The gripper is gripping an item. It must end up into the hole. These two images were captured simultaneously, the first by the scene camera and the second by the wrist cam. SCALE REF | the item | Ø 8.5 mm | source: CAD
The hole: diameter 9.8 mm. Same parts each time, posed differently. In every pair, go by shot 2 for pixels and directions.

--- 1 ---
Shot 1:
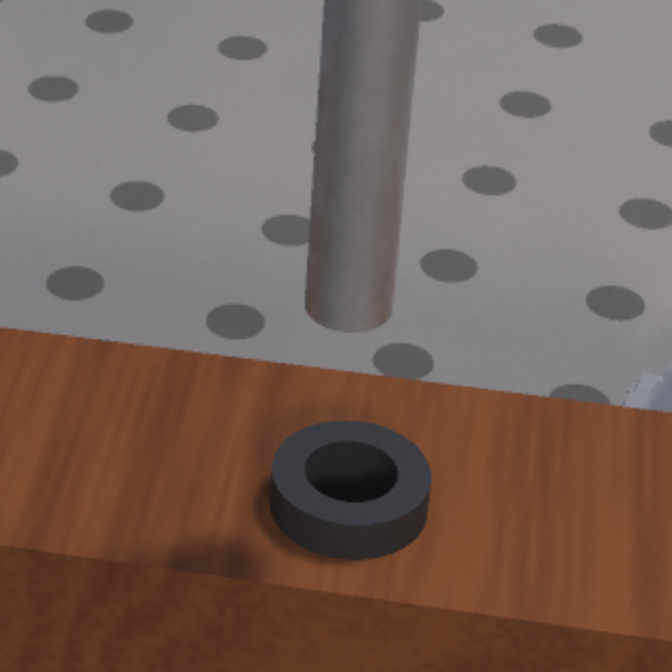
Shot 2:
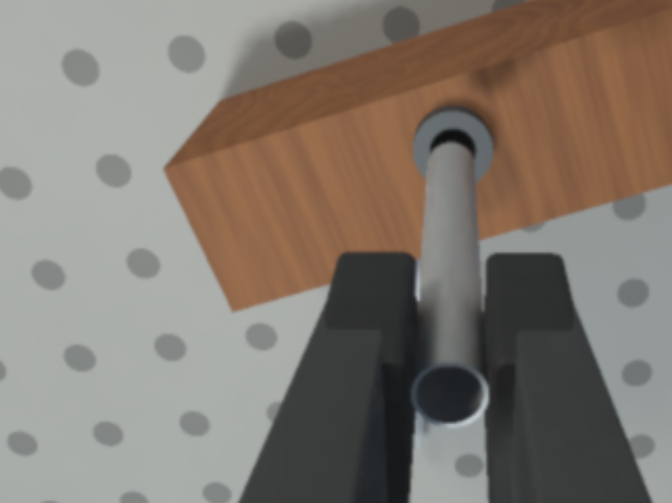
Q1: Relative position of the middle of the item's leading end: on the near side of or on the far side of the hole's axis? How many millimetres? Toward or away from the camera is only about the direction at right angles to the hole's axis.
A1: near side, 5 mm

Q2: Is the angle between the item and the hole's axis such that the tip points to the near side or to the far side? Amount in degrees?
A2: 0°

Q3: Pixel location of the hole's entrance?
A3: (452, 151)

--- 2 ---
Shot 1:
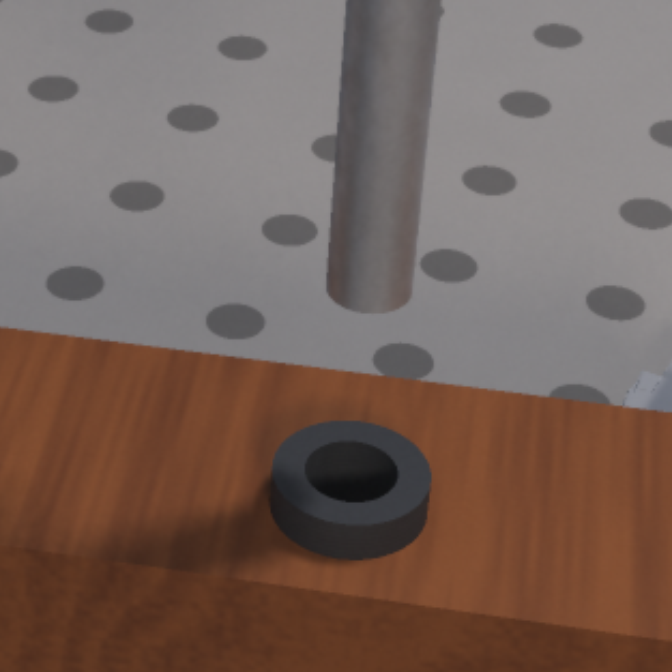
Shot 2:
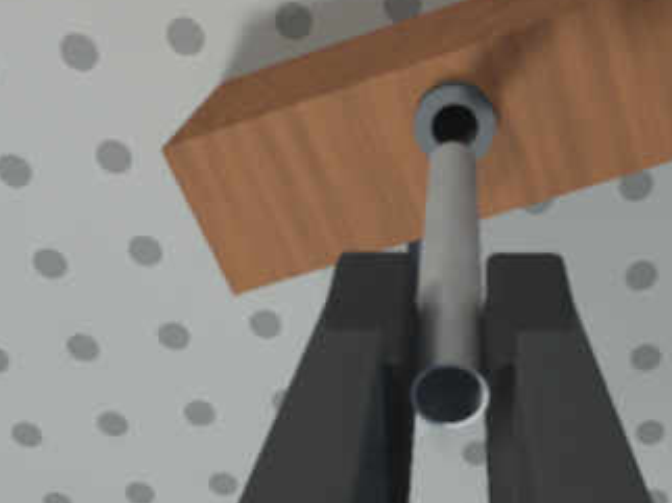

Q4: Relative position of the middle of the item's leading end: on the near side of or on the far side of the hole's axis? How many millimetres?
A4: 0 mm

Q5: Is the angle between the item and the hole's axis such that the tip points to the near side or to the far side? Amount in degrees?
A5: 0°

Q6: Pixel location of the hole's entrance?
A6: (454, 127)

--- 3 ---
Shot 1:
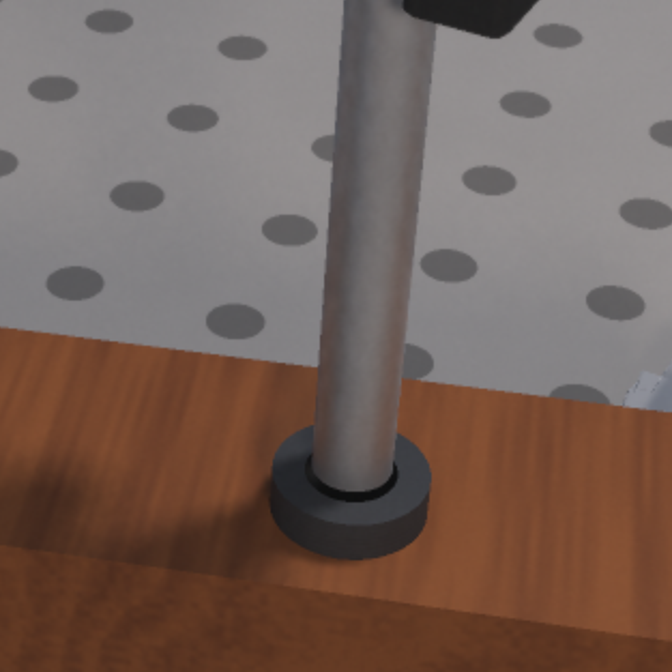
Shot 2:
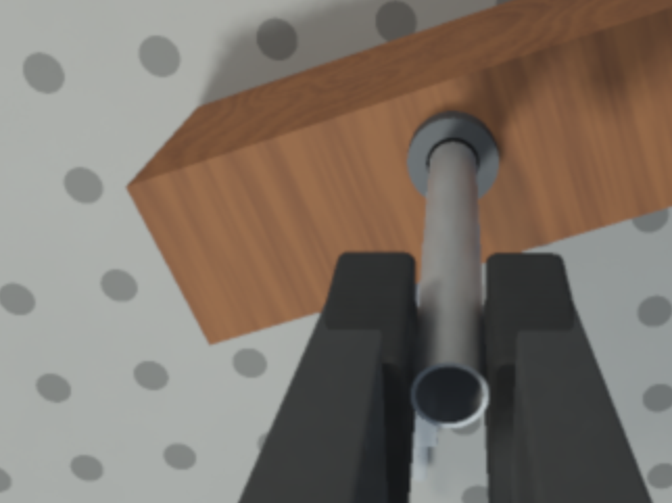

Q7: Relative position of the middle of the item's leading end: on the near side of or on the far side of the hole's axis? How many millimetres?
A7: 0 mm

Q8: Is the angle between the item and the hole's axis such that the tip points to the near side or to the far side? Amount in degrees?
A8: 0°

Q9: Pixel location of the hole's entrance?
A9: (453, 163)

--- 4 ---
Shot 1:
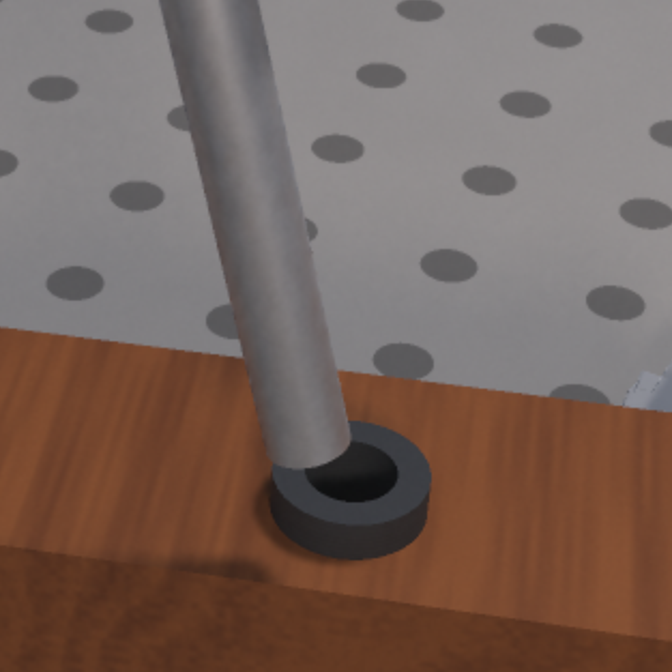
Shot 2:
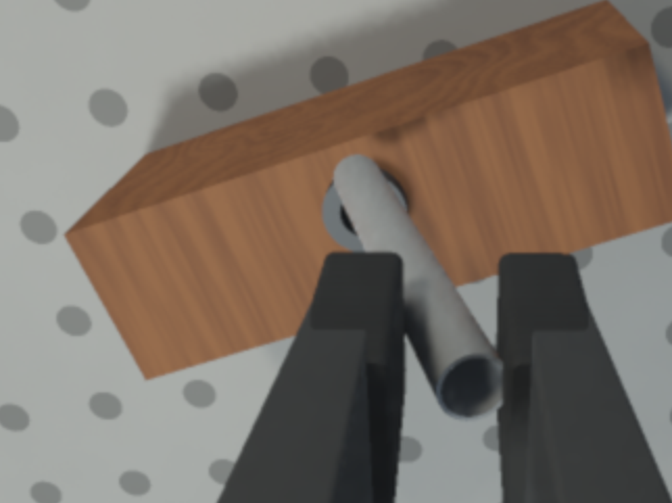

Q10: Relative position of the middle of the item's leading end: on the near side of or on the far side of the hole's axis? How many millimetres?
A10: near side, 11 mm

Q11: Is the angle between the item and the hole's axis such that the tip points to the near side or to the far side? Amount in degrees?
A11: far side, 5°

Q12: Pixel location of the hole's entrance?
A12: (364, 213)
